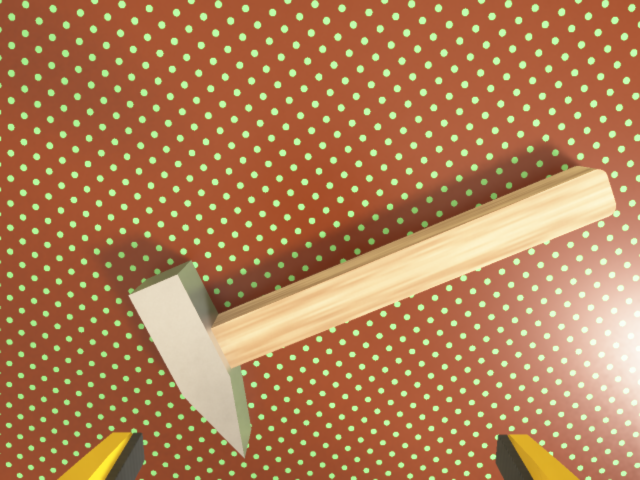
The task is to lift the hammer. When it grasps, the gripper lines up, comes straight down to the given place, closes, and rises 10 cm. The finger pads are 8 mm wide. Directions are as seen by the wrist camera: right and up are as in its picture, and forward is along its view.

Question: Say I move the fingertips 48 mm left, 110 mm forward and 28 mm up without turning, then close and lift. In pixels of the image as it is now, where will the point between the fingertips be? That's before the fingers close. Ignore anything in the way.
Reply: [217, 290]

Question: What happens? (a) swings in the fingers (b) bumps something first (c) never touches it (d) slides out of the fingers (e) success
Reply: b

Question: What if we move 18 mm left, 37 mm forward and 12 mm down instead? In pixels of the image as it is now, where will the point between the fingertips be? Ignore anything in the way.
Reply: [265, 438]

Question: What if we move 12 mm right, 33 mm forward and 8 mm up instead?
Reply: [358, 379]

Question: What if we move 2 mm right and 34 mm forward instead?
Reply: [327, 404]

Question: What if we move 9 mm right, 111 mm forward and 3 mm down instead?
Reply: [339, 357]

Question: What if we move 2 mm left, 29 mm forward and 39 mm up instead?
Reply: [312, 281]

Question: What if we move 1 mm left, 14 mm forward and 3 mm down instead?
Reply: [315, 435]

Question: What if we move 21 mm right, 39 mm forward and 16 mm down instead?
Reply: [383, 447]

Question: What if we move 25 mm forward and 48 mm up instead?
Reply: [319, 253]
